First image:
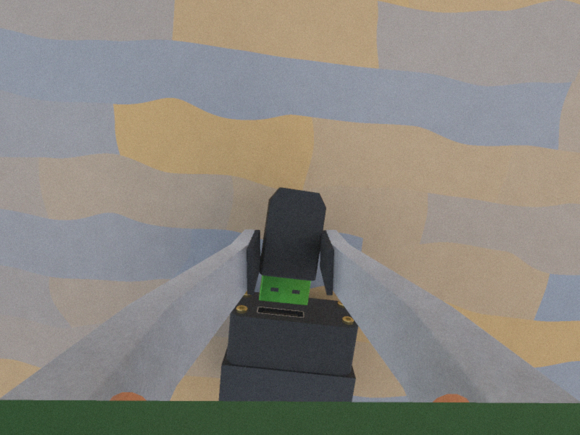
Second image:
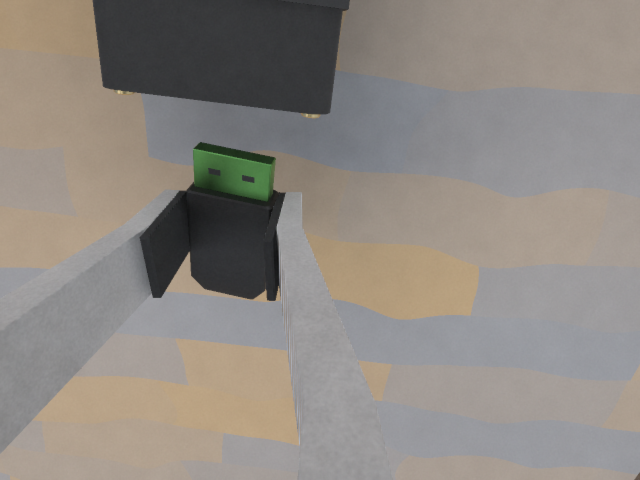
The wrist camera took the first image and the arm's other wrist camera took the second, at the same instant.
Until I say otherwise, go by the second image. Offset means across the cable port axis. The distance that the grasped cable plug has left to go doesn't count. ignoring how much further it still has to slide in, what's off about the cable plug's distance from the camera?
it's too close
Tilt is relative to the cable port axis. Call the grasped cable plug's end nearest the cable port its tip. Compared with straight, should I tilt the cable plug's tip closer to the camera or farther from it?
Farther from the camera.
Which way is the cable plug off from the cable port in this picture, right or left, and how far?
Left, 2.5 mm
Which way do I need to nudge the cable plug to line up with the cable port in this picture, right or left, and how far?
Right, 2.5 mm
